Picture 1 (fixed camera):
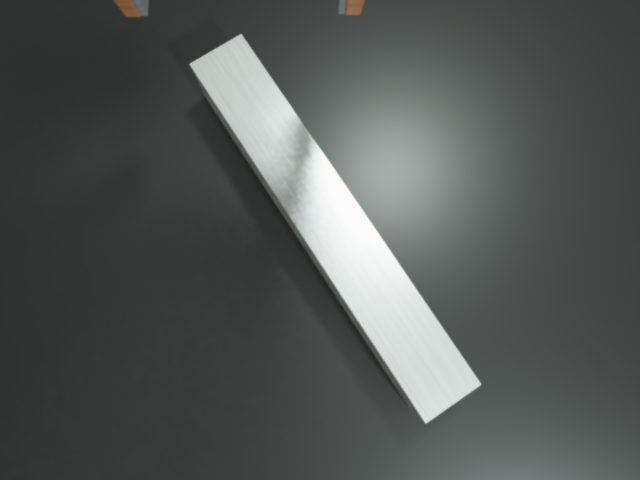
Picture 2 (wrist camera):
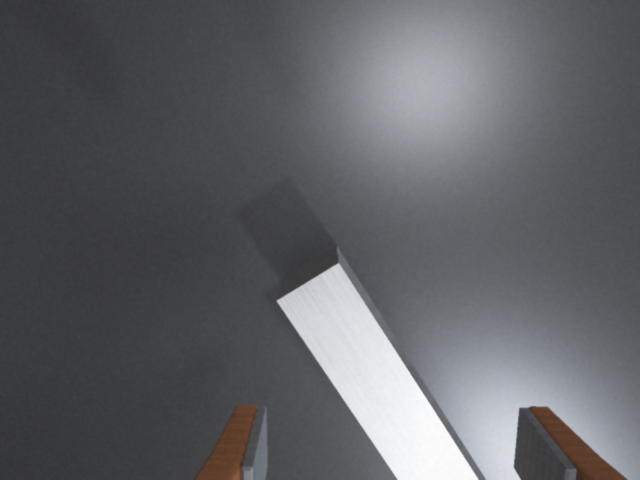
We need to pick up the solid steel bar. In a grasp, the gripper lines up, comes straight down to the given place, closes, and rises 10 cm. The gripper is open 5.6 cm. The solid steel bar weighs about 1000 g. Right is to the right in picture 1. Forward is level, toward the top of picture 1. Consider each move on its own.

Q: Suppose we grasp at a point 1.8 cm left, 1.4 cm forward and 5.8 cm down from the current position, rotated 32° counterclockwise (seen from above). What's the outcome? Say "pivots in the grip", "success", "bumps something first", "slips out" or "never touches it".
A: never touches it

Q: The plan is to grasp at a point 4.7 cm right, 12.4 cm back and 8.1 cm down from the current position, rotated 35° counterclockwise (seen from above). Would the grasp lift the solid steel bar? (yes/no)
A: no

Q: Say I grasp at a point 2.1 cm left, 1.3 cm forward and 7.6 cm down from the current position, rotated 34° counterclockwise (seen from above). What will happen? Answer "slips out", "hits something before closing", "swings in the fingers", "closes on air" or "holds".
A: swings in the fingers

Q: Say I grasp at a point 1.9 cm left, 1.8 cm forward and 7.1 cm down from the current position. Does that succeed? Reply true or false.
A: false

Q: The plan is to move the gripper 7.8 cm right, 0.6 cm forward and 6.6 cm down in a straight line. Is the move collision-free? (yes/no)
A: yes

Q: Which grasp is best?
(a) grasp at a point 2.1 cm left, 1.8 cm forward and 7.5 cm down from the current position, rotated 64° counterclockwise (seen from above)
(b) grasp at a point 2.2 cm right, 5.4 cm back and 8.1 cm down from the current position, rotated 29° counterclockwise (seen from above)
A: (b)
